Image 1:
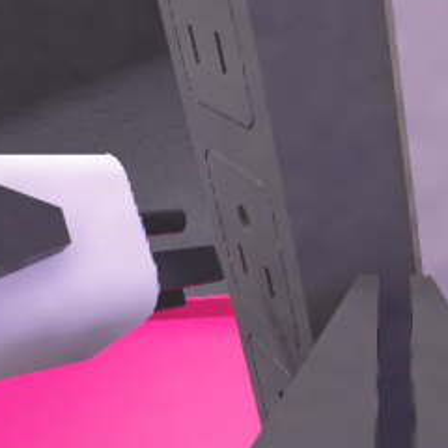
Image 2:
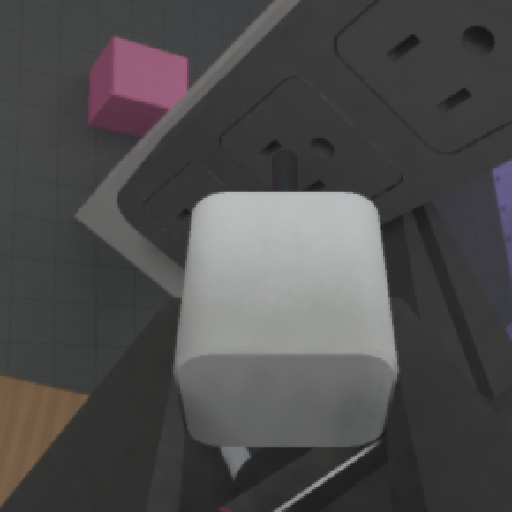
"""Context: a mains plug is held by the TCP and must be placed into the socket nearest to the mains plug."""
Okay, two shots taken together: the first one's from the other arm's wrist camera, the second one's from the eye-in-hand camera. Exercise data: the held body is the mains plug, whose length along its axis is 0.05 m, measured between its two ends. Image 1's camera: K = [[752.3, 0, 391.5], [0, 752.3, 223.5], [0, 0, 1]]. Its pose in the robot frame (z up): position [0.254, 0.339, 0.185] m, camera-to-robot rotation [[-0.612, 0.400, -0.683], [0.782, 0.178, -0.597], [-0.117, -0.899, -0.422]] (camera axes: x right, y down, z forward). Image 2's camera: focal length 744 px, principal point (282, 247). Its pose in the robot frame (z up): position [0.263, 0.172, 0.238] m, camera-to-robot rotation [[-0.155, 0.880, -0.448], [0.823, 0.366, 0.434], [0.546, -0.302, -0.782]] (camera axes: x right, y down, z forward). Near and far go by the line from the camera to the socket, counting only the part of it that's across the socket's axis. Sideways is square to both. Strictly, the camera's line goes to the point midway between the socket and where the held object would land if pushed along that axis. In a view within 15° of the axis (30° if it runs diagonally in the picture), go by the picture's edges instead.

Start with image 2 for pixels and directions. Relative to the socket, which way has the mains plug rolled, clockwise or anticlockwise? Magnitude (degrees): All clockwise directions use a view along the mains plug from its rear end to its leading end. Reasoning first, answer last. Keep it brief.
Across its leading end, its midline runs from (248, 181) to (321, 181)
Matched to the socket, that would run from (255, 163) to (312, 197)
So it's rolled about 38° anticlockwise
Final answer: 38° anticlockwise
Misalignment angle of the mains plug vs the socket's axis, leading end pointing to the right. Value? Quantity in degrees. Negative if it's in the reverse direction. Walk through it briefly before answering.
Leading end at (284, 181)
50 mm back along its center line: (285, 401)
If it were straight, that would be at (153, 390)
The difference has a component of 114.7 px to the right
At about 6.5 px/mm, that's 114.7 / 6.5 = 17.6 mm
Its rear end leans asin(17.6 / 50) = 21° that way, so its leading end points to the left
Final answer: -21
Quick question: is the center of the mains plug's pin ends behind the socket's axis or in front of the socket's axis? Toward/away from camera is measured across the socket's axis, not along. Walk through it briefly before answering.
Image 2: leading end at (284, 181), socket at (305, 159)
Image 1: leading end at (190, 249), socket at (250, 247)
Let g be the gap along the axis, d the offset away from image 2's camera, and s the offset to the right in image 2
s ≈ -1.3 mm
In image 2 it looks 5.7 mm out along the axis: 0.75 g + 0.66 d = 5.7
In image 1 it looks -3.2 mm across the axis (down is positive): 0.98 d + 0.18 s = -3.2
Solving: g = 10.3 mm, d = -3.0 mm
Final answer: In front
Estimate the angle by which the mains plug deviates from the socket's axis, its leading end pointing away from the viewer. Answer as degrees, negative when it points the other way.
15
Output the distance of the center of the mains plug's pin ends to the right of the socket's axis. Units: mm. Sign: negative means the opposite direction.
-1.3
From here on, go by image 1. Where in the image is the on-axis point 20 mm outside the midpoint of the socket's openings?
(143, 285)
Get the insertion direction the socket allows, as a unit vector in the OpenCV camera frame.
[0.84, -0.32, 0.45]
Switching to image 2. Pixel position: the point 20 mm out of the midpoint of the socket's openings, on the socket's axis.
(264, 226)
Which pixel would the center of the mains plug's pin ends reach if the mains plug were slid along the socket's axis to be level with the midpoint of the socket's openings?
(305, 148)
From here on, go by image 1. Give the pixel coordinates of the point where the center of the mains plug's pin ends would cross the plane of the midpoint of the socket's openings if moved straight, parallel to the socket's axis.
(243, 231)
